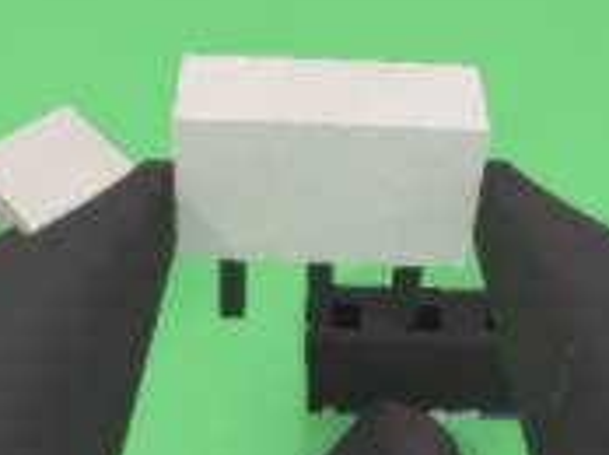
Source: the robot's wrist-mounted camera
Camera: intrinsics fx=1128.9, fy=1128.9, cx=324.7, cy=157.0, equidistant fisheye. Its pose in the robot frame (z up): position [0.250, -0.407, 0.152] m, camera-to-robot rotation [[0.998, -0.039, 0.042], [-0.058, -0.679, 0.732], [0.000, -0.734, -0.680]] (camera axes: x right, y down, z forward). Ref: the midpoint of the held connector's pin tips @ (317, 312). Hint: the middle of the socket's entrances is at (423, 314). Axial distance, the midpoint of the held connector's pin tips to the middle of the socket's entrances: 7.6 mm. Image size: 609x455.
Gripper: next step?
Swing the held connector's top 2° left and 4° closer to the camera, pivoting on its leading end. Roll it 3° clockwise, as seen from its top. Move the held connector 15 mm right and 7 mm farther from the camera. Then slide it straight in.
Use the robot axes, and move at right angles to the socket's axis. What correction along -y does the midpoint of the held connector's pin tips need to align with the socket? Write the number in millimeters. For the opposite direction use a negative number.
-5
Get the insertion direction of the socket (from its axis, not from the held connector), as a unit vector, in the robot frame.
[0.00, 0.00, -1.00]
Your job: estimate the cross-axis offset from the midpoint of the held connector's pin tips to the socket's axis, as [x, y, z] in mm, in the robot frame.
[16.1, 4.8, 0.0]
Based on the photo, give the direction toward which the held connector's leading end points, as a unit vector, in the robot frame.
[-0.05, -0.07, -1.00]
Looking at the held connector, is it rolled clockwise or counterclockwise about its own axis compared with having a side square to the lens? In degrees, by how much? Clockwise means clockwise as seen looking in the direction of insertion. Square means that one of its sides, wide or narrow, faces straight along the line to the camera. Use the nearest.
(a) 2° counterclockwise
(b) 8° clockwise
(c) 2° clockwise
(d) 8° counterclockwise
a
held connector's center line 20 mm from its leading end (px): (324, 206)
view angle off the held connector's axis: 44°
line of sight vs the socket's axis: 39°
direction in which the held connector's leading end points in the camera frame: [-0.05, 0.78, 0.62]
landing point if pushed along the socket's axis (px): (317, 345)
